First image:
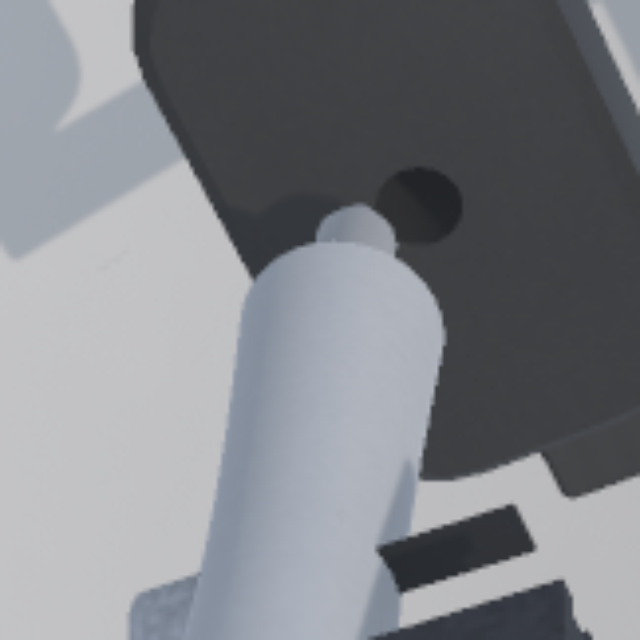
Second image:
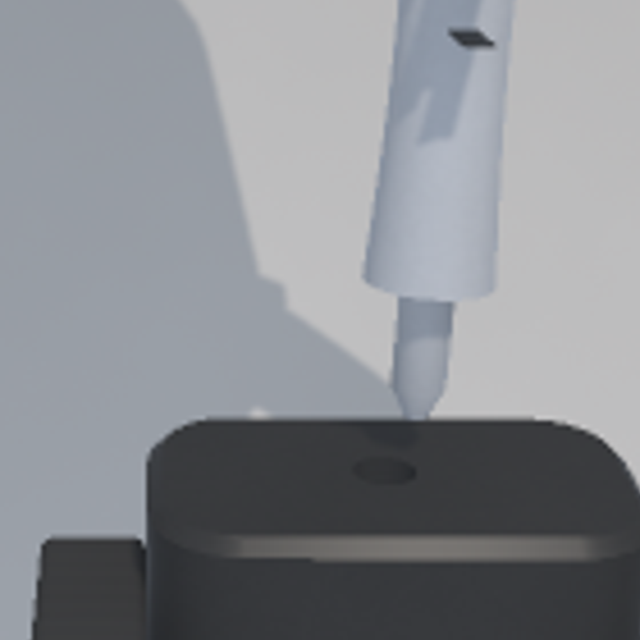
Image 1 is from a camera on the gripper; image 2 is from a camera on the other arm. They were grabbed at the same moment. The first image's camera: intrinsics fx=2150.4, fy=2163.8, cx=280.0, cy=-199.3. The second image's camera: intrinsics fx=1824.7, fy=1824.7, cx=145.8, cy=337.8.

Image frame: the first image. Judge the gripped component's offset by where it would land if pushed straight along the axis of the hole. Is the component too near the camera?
Yes
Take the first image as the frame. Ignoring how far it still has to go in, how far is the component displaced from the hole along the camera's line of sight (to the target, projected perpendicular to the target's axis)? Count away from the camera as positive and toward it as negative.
-1.5 mm
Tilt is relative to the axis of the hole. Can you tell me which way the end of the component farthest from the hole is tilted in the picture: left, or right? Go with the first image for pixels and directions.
Left
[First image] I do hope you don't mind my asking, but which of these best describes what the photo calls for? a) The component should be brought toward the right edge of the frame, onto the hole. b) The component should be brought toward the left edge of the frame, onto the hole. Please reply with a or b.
a
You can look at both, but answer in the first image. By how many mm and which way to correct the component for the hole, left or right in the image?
3.7 mm right
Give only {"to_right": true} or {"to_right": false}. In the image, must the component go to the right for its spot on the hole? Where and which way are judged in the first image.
{"to_right": true}
